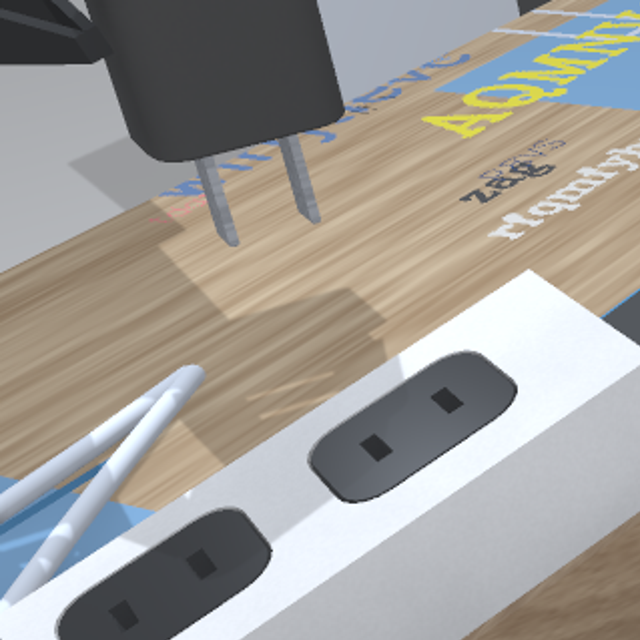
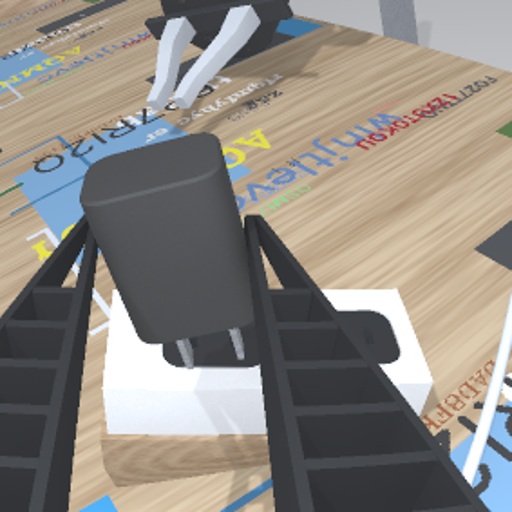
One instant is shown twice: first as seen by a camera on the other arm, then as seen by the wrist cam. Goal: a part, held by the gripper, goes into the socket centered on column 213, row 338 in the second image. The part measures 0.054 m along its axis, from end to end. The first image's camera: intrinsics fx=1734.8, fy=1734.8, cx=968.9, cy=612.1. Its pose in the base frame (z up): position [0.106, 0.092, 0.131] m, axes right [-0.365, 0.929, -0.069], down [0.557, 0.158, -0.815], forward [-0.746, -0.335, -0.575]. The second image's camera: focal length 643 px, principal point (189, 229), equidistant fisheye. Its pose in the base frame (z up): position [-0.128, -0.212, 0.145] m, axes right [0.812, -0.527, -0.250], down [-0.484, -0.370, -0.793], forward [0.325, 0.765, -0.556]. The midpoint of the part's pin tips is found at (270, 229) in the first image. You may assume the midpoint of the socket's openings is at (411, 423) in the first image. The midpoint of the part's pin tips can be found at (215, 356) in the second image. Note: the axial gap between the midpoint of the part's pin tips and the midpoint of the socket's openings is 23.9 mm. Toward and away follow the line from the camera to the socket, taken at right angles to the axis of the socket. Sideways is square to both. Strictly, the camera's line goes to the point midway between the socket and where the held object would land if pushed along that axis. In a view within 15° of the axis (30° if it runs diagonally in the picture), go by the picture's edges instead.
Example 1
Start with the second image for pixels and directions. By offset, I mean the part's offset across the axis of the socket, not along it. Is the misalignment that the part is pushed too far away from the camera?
No
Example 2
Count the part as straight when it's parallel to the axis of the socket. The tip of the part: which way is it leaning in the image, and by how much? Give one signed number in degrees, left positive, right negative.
-16.4°
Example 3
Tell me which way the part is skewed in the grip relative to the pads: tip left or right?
right
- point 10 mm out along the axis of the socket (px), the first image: (378, 372)
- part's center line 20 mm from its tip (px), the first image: (232, 102)
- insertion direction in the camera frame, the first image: [0.28, 0.68, 0.68]
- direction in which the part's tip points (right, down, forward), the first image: [0.05, 0.81, 0.58]
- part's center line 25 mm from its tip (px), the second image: (188, 279)
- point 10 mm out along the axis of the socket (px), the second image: (215, 313)
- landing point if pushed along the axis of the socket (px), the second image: (211, 416)
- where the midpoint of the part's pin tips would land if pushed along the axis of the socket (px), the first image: (351, 350)
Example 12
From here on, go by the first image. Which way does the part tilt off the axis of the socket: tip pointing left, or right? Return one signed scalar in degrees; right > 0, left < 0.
-16.4
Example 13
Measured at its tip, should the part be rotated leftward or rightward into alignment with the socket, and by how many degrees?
Rightward, 16.4°
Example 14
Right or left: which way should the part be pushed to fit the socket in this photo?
It should be pushed to the right.
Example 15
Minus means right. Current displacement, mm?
1.5 mm
